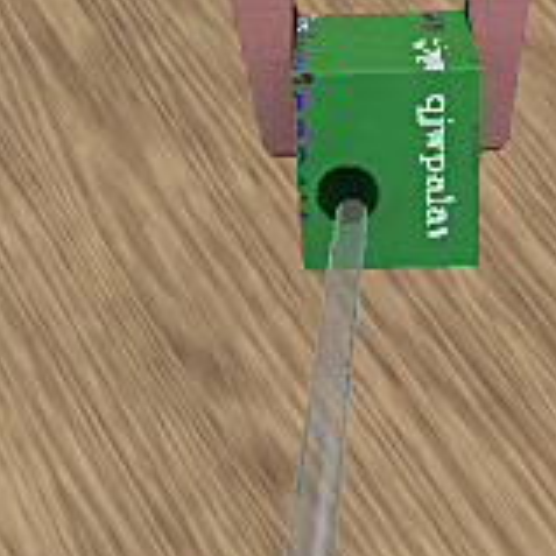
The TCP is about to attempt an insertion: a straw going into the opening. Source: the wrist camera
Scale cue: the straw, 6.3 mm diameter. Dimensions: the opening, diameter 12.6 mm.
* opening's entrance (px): [347, 194]
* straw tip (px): [352, 213]
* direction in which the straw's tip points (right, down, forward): [0.04, -0.42, 0.91]
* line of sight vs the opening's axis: 23.3 deg
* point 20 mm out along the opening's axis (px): [348, 237]
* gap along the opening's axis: 2.8 mm
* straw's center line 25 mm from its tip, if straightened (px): [352, 270]
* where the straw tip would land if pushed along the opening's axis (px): [351, 207]
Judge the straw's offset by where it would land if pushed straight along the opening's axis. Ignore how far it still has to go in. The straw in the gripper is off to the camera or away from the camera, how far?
Away from the camera, 2.8 mm.
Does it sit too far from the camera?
Yes.
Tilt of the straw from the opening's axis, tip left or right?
right
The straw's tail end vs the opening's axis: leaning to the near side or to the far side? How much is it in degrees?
0.3 deg to the near side
